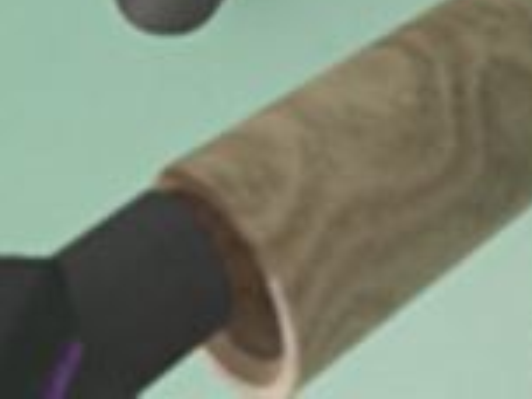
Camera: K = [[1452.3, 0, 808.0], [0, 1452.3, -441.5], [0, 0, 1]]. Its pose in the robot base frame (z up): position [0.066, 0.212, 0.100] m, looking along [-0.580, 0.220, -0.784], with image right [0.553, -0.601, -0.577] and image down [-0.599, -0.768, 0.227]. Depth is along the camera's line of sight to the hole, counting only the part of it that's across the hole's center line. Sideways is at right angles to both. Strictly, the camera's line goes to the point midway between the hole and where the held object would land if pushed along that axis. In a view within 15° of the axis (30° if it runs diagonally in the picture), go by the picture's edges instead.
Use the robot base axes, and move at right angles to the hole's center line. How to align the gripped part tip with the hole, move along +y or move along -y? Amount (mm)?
-y, 3.8 mm
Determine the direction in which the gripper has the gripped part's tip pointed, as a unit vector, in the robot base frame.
[0.07, 0.05, -1.00]
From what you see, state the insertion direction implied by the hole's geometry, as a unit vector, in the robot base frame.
[0.00, 0.00, -1.00]
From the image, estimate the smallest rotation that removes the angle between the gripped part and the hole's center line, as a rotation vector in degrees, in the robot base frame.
[-3, 4, 0]
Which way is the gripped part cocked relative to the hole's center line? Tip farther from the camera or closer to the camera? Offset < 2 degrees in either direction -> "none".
closer
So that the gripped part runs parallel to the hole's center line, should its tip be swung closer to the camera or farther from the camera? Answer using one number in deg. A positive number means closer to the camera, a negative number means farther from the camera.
-3
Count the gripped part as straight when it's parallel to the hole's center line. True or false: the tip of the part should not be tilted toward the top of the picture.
True
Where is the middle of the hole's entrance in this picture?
(217, 287)
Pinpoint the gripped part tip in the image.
(189, 254)
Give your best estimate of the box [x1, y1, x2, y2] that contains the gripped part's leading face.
[143, 185, 238, 324]
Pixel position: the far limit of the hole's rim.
(185, 307)
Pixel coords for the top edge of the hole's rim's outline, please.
(173, 205)
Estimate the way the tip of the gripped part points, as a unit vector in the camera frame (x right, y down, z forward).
[0.58, -0.31, 0.76]
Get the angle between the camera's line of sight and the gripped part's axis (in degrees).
72 degrees
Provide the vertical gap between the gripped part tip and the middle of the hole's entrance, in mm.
0.7 mm
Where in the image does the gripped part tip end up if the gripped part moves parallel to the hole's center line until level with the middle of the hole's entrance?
(196, 250)
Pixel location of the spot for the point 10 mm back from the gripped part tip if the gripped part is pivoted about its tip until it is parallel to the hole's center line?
(82, 325)
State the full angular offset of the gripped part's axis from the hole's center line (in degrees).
5 degrees
